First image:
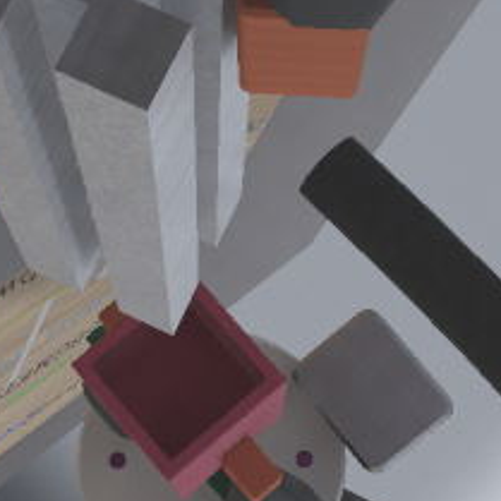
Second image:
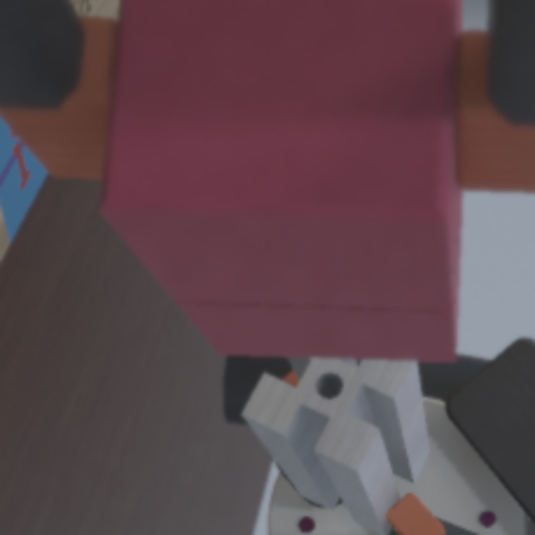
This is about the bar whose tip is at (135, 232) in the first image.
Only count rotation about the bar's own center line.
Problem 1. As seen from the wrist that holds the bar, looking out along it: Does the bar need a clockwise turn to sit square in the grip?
No
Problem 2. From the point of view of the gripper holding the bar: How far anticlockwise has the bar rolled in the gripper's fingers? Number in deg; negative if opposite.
-22
